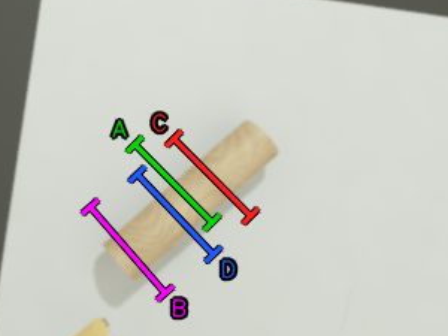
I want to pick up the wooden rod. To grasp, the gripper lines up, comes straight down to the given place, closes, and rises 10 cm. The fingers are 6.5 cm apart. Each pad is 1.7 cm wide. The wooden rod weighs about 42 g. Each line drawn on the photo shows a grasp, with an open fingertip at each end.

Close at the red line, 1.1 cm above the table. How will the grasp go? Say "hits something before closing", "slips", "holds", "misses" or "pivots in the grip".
holds
